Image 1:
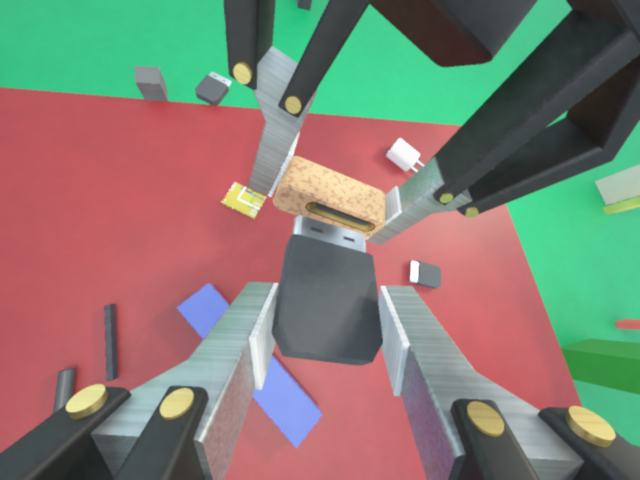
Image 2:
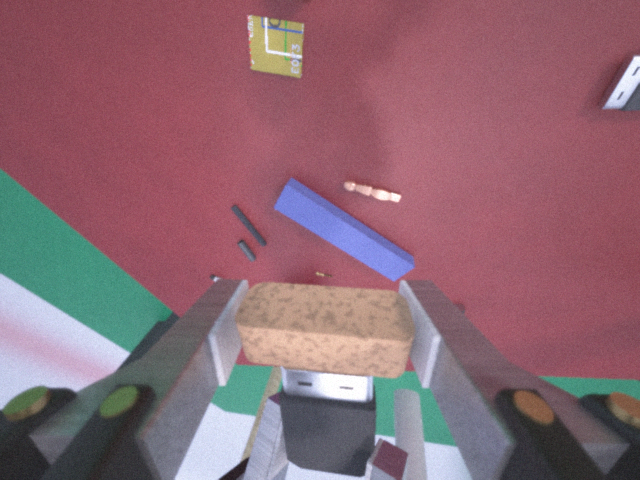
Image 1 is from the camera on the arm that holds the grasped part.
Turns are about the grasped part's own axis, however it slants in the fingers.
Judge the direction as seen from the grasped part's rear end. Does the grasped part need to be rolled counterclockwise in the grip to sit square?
Yes
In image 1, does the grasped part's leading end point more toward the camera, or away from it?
Away
